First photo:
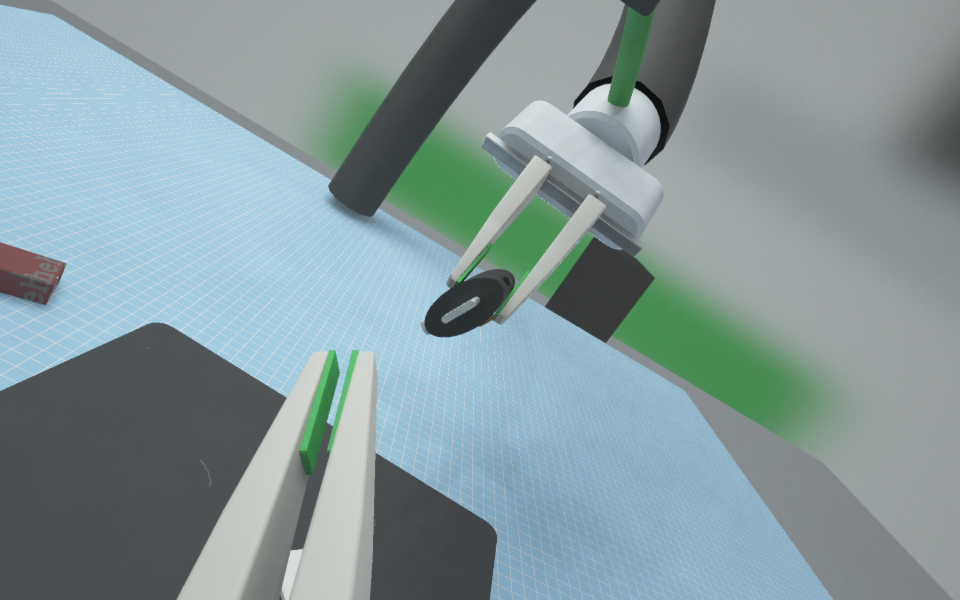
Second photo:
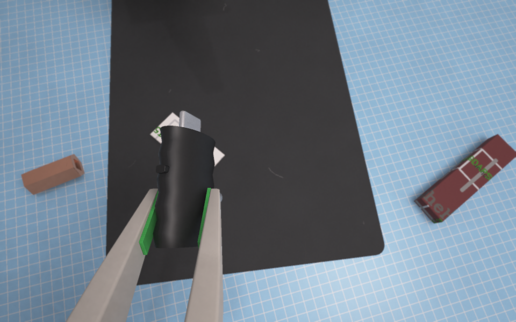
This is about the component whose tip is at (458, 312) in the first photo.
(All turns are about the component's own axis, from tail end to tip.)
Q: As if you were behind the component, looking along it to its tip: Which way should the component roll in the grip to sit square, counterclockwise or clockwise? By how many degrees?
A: 23.3° clockwise

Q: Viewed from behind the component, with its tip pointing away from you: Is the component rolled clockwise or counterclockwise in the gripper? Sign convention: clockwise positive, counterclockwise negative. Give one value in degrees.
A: -23.3

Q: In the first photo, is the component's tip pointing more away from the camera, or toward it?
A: toward

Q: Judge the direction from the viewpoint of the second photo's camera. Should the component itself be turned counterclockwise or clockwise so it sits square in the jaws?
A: clockwise

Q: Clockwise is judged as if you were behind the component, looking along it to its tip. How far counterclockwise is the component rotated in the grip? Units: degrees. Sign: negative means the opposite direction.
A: 23.3
